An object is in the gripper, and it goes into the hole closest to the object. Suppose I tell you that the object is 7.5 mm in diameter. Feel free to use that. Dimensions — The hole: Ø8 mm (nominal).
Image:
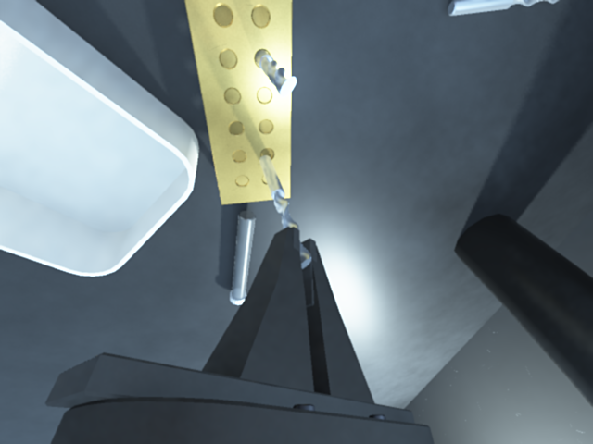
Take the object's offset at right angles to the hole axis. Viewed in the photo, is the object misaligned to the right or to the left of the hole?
Left
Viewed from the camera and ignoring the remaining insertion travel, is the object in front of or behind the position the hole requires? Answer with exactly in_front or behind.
behind
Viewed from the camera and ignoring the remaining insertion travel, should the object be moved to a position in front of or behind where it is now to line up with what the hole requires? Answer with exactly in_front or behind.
in_front
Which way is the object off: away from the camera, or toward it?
away
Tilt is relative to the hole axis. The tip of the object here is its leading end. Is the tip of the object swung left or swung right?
It's swung left.
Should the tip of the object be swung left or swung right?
It should be swung right.
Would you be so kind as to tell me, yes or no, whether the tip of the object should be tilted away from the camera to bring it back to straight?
Yes
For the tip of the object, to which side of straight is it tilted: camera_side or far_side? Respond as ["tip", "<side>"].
["tip", "camera_side"]
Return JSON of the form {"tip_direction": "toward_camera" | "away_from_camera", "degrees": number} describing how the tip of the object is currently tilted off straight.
{"tip_direction": "toward_camera", "degrees": 4}
